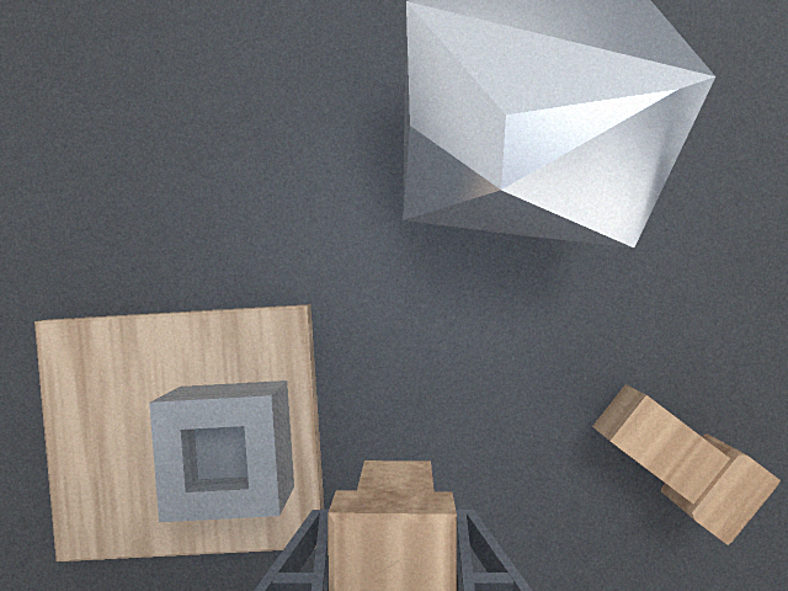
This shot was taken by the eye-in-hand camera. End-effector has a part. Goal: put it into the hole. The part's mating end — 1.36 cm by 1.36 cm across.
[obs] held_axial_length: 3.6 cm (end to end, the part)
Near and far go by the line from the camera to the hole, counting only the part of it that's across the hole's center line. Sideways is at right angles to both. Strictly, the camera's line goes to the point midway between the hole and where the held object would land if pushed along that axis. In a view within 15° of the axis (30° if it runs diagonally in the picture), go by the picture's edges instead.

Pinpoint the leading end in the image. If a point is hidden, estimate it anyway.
(397, 493)
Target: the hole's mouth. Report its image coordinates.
(214, 459)
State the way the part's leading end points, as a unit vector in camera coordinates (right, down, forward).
[0.03, -0.05, 1.00]
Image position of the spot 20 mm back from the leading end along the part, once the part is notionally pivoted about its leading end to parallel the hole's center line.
(396, 534)
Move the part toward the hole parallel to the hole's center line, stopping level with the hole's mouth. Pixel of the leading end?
(397, 481)
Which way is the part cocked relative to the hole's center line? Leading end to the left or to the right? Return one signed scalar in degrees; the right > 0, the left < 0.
1
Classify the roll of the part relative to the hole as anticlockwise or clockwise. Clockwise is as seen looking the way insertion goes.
Clockwise
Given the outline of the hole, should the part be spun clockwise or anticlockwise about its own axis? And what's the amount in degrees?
3° anticlockwise
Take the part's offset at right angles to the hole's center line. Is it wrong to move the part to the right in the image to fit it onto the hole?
Yes
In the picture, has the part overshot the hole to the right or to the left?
It has overshot to the right.
